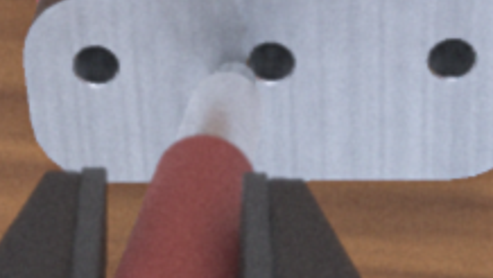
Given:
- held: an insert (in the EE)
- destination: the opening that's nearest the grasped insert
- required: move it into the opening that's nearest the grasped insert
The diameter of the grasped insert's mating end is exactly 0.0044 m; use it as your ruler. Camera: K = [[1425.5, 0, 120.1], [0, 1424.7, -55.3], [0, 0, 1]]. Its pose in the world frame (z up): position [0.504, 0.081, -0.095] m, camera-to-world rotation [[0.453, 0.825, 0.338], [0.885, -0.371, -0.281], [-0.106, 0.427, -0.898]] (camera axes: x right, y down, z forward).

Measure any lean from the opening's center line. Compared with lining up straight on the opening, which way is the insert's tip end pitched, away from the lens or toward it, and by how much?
Away from the lens, 9.9°
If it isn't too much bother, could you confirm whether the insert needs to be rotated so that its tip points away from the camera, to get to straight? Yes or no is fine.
No
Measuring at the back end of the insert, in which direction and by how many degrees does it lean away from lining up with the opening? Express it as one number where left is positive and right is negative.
+4.3°
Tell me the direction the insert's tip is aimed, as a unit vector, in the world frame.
[0.19, -0.01, -0.98]
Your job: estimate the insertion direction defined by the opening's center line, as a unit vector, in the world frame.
[0.00, 0.00, -1.00]
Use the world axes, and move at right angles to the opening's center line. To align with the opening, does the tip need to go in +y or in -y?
+y
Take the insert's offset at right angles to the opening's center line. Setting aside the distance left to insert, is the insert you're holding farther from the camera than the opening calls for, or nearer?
Farther
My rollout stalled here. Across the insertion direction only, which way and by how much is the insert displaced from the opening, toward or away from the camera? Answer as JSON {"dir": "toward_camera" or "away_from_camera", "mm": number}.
{"dir": "away_from_camera", "mm": 2.1}
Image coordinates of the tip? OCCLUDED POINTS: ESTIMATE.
[234, 81]
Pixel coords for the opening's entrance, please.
[271, 63]
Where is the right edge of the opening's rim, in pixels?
[293, 64]
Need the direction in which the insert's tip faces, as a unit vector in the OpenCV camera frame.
[0.18, -0.26, 0.95]
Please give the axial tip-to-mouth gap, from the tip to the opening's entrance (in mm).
0.5
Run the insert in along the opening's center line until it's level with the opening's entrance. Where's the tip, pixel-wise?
[235, 78]
